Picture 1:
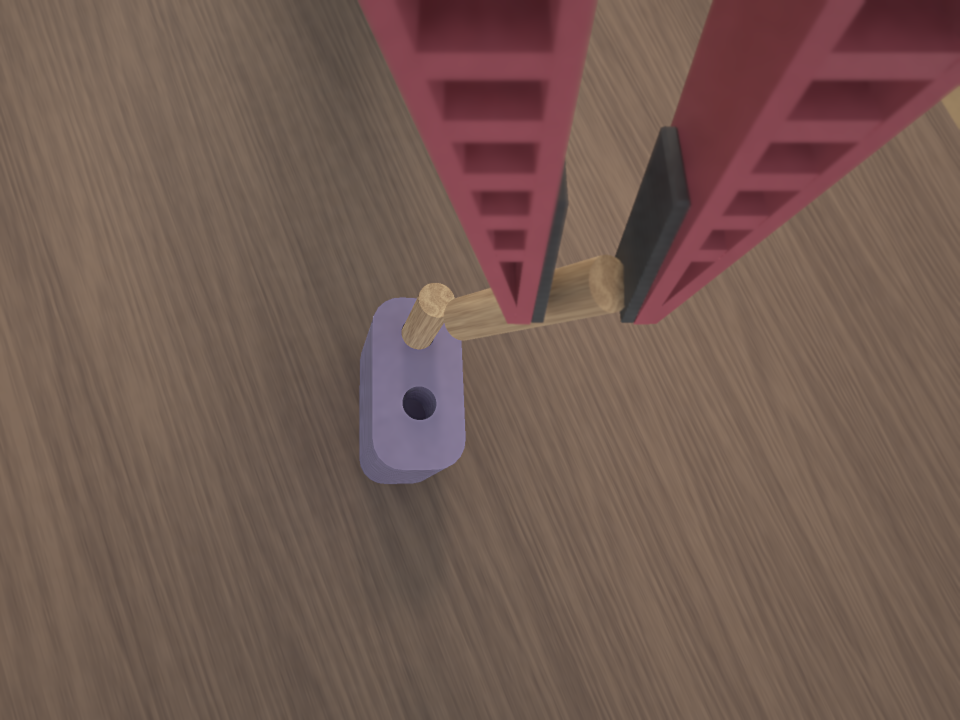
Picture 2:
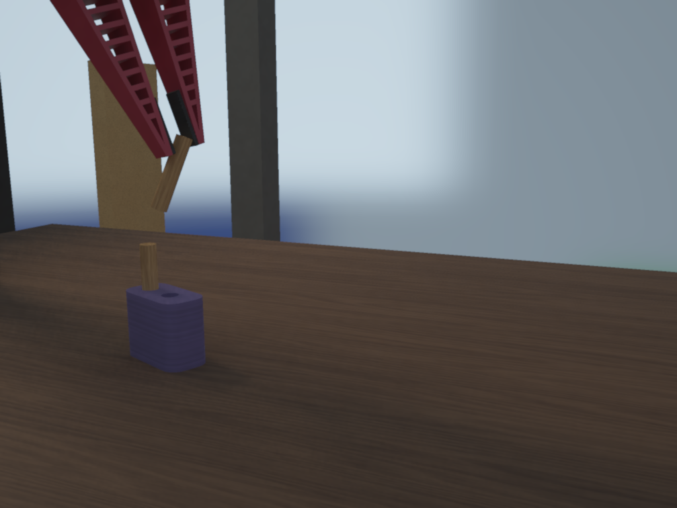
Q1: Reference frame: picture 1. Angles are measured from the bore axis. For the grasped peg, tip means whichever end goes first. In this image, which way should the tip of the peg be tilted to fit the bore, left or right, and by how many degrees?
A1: Right, 20 degrees
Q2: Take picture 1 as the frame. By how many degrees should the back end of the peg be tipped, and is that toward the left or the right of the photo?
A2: 20°, toward the left.
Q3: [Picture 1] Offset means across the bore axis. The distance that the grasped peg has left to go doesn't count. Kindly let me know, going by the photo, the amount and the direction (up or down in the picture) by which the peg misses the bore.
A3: Up, 7.9 mm
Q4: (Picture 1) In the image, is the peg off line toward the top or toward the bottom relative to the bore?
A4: Toward the top
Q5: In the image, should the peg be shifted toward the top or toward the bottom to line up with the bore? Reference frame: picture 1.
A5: Toward the bottom
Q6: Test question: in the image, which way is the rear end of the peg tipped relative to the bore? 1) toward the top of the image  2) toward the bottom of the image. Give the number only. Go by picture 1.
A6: 2
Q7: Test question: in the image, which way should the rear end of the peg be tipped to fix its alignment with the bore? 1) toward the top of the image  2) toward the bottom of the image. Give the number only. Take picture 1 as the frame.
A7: 1
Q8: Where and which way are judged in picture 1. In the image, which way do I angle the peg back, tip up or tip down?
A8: Tip down
